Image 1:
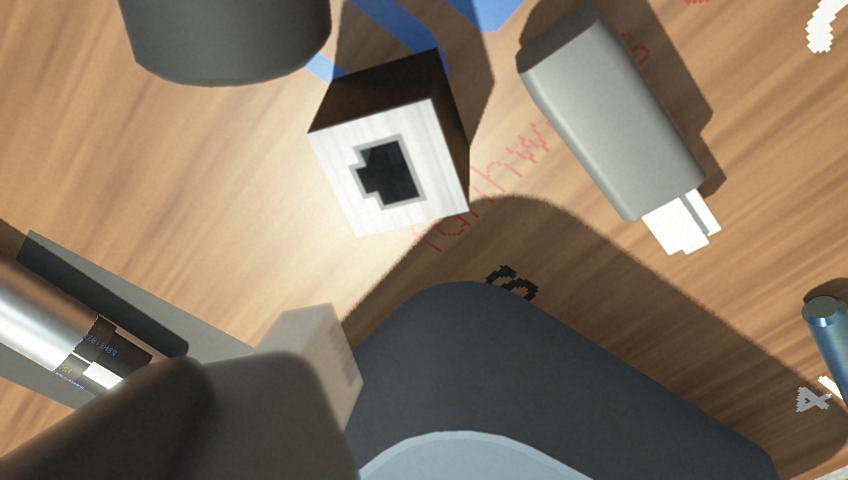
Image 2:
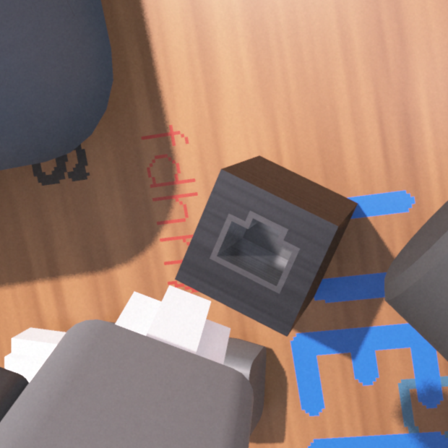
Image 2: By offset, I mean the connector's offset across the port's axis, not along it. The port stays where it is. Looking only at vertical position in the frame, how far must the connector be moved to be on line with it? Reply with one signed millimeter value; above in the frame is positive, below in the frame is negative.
-1.4 mm
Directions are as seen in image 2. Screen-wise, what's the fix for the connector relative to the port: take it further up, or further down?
Take it further down on the screen.
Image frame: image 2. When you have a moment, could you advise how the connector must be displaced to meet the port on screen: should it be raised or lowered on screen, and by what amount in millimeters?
Lowered, 1.4 mm
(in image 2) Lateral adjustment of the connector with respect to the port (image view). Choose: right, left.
Left
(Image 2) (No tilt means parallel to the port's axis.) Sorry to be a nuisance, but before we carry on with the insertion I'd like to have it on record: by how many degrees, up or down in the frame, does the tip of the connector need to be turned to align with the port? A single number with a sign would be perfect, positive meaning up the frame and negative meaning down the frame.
-5°
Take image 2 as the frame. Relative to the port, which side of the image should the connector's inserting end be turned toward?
Right
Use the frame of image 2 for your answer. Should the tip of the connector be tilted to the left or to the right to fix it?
The tip should be tilted to the right.
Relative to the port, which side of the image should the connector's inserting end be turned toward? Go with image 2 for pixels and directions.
Right
